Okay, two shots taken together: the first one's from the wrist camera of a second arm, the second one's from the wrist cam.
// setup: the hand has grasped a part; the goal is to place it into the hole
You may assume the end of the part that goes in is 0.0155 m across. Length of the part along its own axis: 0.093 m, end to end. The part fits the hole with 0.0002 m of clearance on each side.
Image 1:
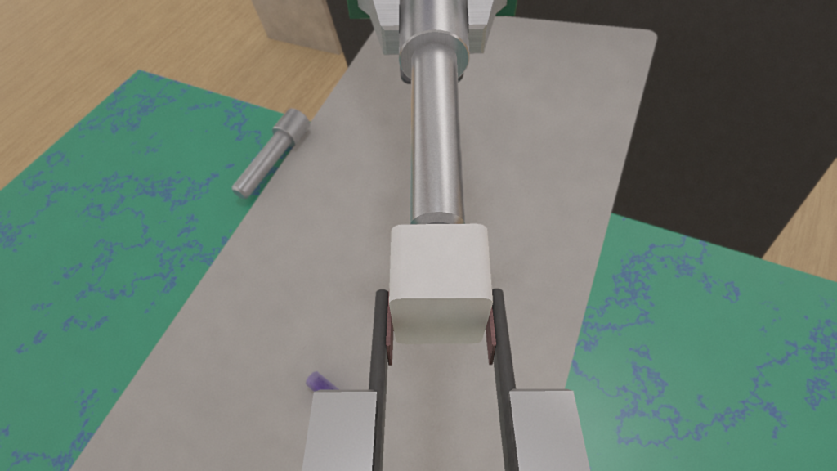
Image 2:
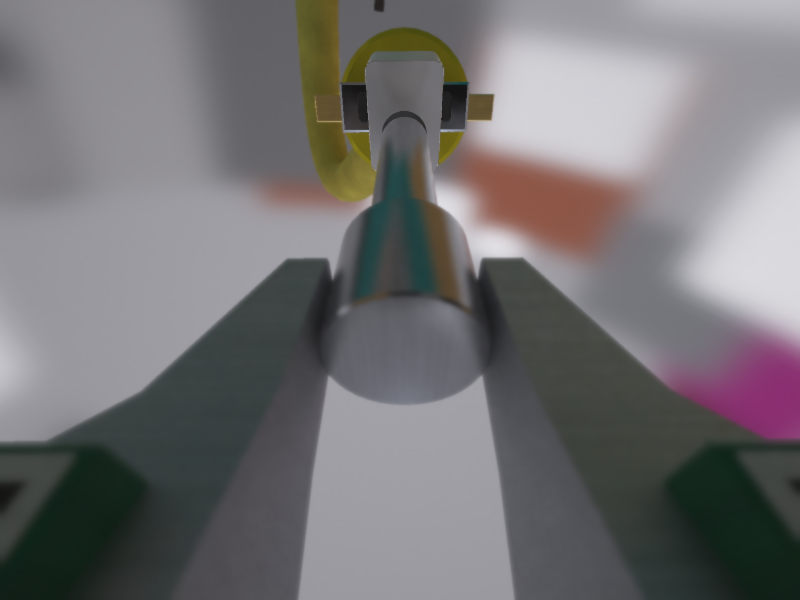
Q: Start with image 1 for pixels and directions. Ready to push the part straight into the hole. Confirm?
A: Yes. It's lined up and straight, so guide it straight in.
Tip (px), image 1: [437, 232]
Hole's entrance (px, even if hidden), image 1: [438, 247]
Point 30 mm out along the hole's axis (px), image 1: [436, 159]
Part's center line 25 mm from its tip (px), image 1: [436, 160]
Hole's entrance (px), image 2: [404, 135]
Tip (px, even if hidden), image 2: [404, 140]
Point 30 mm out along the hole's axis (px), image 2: [404, 169]
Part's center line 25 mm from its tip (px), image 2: [404, 169]
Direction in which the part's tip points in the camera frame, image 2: [0.00, -0.66, 0.75]
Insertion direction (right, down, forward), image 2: [0.00, -0.66, 0.75]
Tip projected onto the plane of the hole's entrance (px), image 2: [404, 135]
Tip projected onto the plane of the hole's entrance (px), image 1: [438, 247]
